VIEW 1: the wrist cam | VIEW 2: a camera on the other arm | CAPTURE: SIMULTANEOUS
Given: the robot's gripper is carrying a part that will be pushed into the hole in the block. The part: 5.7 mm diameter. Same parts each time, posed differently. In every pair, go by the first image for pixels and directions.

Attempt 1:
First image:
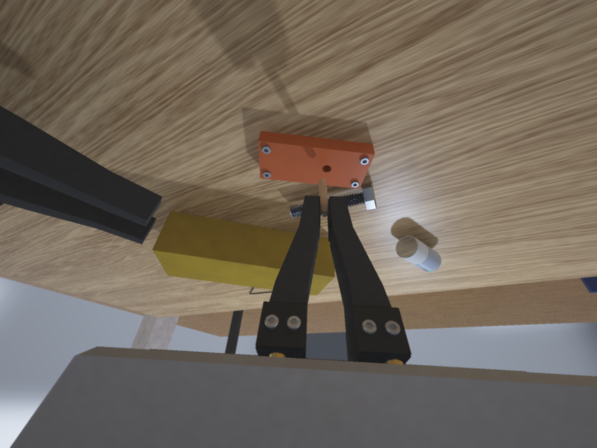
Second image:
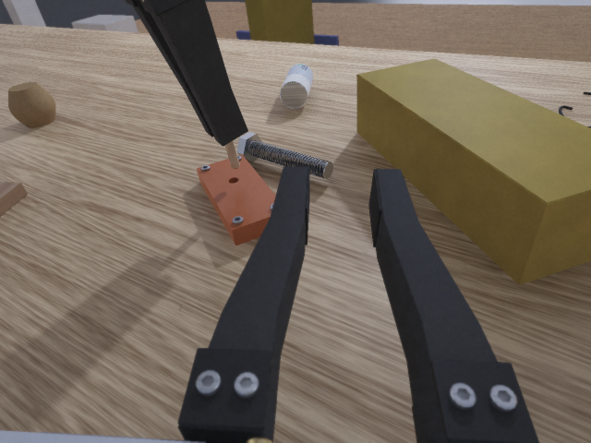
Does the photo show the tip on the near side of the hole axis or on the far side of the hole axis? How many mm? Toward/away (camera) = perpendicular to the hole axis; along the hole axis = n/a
far side, 2 mm
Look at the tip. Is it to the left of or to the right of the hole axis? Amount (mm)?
left, 3 mm
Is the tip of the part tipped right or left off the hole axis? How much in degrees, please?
left, 2°
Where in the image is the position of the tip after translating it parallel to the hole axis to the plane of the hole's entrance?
(322, 171)
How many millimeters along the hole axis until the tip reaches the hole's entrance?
10 mm

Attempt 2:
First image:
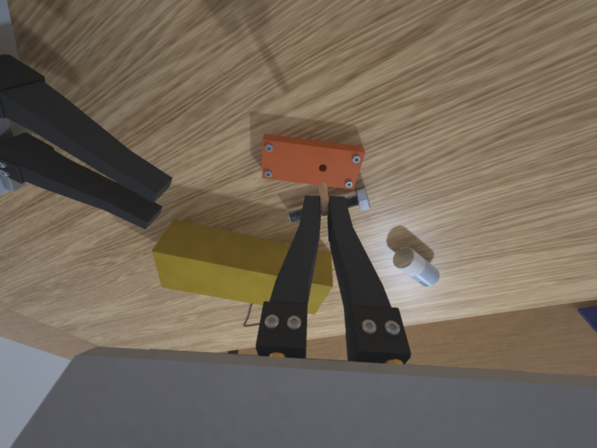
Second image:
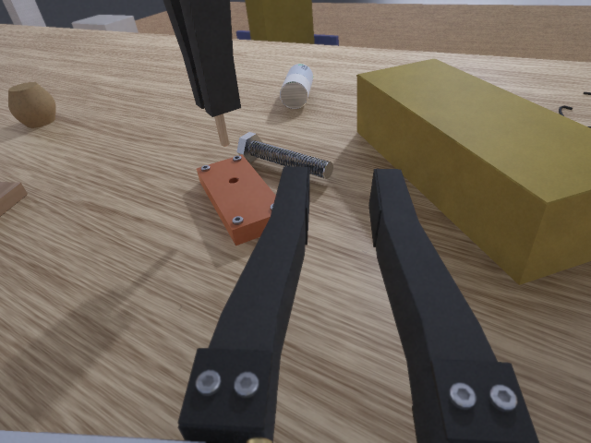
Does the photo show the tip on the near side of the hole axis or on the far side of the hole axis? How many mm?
0 mm
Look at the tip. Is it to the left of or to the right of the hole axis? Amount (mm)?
0 mm
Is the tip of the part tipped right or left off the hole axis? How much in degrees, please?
0°
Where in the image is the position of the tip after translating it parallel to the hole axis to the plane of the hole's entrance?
(322, 168)
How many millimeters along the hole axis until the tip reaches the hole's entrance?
25 mm

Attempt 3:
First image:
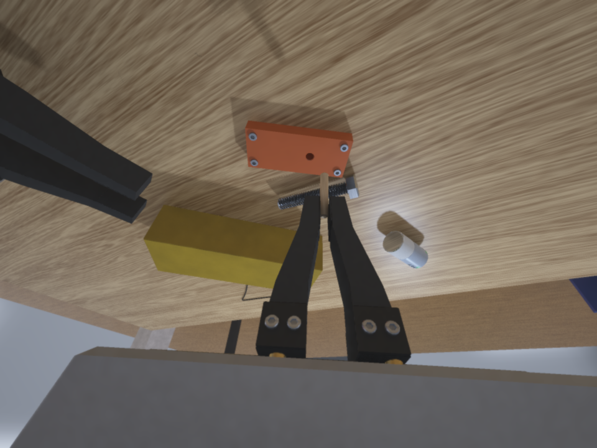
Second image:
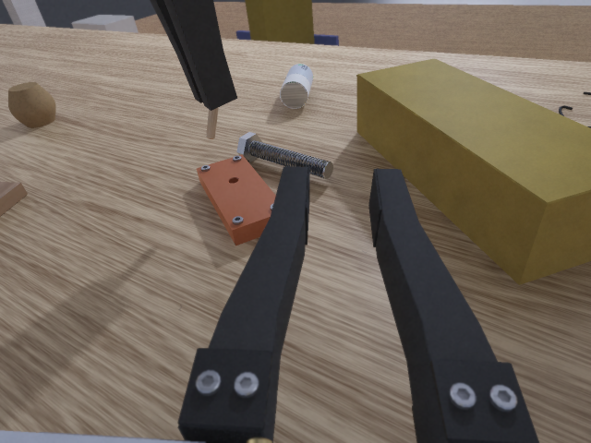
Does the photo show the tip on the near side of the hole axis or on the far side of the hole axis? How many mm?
near side, 5 mm
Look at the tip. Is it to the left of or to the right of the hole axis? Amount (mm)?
right, 11 mm
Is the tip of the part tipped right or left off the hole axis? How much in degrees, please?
right, 1°
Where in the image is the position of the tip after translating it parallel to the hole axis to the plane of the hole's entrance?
(323, 151)
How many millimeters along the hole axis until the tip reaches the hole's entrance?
28 mm
